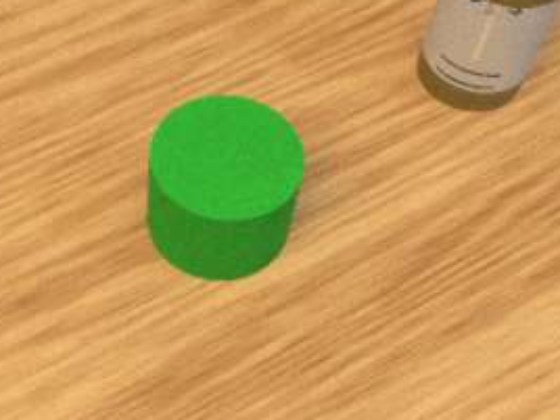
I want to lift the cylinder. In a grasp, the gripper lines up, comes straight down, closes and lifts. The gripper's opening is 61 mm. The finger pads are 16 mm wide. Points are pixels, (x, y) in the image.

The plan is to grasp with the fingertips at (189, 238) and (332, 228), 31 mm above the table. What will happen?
A finger hits the cylinder on the way in.
